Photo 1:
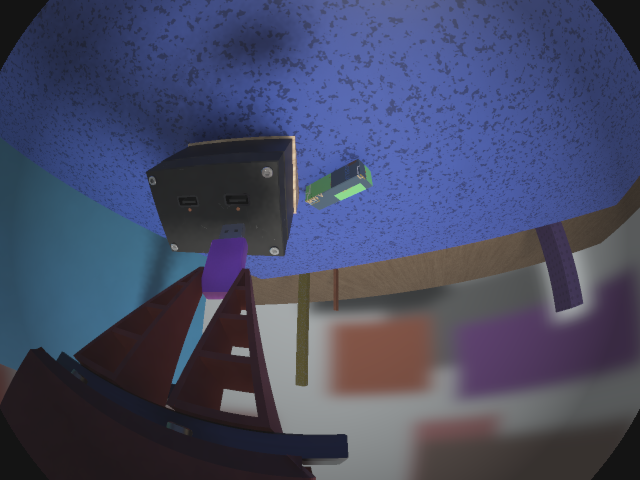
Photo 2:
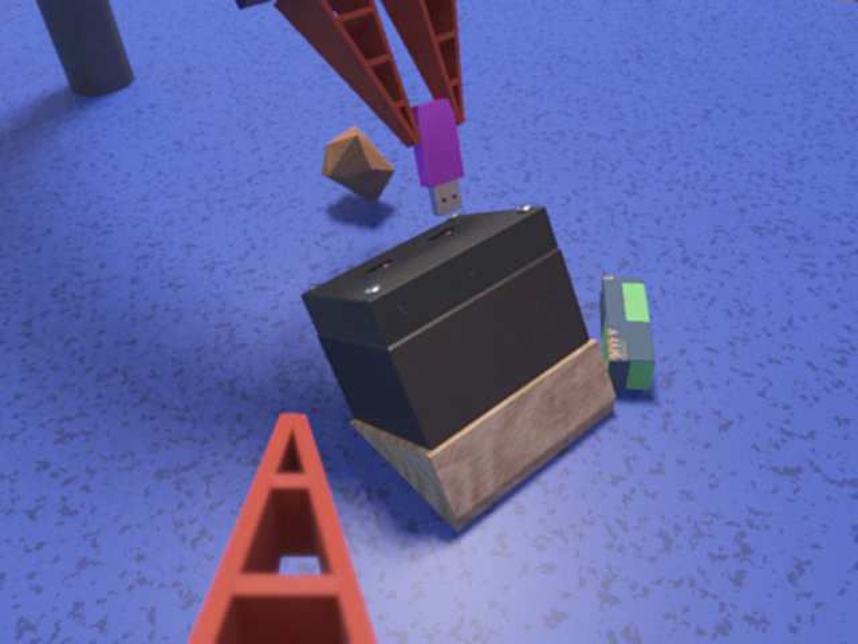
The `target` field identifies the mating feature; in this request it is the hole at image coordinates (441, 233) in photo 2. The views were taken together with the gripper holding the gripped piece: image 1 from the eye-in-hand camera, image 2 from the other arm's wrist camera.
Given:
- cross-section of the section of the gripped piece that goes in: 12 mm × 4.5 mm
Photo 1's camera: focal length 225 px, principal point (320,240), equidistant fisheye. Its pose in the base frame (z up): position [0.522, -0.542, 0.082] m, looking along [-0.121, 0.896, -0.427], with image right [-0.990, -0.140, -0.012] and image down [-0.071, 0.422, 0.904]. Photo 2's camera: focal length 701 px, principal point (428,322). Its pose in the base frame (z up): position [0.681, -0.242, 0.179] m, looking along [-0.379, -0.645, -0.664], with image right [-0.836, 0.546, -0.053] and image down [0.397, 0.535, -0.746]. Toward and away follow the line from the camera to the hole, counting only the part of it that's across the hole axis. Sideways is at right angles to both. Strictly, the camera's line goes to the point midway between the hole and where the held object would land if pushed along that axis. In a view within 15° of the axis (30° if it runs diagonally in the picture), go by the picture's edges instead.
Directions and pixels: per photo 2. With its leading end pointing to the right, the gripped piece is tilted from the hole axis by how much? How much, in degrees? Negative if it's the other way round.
-10

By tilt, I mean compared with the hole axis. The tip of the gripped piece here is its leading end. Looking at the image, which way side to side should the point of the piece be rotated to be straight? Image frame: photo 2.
Right

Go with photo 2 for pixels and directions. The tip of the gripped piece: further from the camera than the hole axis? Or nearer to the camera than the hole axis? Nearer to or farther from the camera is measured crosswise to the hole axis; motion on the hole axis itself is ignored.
Nearer

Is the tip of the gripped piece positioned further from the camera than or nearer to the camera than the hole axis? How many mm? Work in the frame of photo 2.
Nearer, 10.0 mm

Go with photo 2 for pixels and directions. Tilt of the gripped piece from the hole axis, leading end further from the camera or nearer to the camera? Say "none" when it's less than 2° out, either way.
Further

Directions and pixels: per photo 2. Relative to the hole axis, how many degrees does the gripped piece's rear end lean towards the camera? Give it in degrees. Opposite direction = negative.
5

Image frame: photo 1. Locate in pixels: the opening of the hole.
(236,199)

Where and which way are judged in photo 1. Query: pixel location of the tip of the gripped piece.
(234,226)

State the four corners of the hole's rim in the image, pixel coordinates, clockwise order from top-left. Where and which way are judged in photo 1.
(225,195), (247,195), (248,204), (226,204)

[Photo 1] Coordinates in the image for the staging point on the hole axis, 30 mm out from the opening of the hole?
(216,230)

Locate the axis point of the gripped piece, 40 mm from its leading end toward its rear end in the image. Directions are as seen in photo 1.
(219,292)

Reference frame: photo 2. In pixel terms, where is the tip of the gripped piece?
(448,212)

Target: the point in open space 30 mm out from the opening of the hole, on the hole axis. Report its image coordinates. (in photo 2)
(414,163)

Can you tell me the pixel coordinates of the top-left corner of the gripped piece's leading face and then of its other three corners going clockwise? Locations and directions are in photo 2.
(432,216), (456,207), (463,208), (439,217)

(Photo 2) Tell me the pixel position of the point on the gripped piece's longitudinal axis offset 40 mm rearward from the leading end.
(429,107)

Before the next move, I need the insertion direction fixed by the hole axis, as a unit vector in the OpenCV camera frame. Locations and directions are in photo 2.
[0.35, 0.89, 0.29]

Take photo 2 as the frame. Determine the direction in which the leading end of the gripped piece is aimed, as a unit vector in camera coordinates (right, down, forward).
[0.18, 0.91, 0.38]

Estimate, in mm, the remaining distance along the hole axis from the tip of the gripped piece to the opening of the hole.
9.0 mm

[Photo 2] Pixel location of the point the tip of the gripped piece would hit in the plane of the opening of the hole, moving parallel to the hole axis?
(456,233)

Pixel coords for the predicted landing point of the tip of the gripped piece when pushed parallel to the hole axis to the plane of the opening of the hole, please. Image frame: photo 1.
(239,218)
